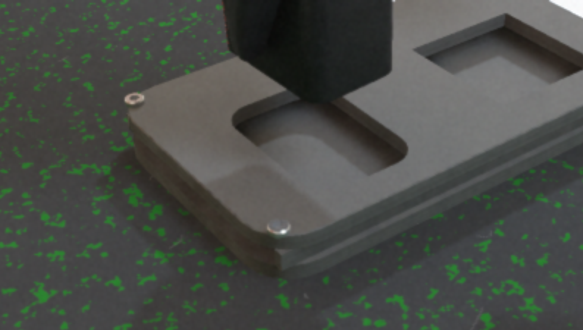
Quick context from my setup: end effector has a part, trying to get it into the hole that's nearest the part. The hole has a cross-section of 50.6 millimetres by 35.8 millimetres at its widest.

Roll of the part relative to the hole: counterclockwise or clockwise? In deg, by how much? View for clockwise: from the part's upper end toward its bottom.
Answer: 1.5° counterclockwise

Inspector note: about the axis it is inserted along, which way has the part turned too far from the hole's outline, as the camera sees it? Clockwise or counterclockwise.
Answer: counterclockwise

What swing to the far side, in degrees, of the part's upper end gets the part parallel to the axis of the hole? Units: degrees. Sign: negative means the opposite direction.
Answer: +0.7

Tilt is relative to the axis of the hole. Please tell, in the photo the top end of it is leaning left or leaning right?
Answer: left

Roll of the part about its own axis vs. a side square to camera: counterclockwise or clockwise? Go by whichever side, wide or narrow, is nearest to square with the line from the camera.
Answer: counterclockwise

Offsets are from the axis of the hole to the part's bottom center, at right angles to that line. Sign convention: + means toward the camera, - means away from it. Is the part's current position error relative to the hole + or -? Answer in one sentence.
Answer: The error is +.

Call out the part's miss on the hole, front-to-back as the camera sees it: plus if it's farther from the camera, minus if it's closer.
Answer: -4 mm

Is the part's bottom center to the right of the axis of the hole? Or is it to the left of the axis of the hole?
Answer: left
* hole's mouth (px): (317, 133)
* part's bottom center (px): (308, 57)
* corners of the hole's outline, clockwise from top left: (219, 115), (316, 78), (421, 152), (319, 198)
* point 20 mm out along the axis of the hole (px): (317, 70)
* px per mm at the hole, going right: 3.4

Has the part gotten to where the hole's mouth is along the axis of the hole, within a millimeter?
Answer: no
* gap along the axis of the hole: 26 mm
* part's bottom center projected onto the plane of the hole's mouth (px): (309, 142)
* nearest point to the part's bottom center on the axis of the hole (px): (316, 49)
